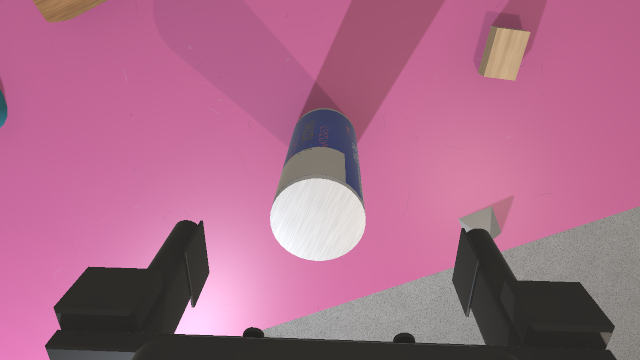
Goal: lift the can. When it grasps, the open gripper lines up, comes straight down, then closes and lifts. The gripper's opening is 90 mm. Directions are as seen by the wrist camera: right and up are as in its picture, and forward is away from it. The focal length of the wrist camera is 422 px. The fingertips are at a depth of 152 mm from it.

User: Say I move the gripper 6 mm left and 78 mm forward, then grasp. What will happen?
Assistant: The fingers miss it, and close on air.
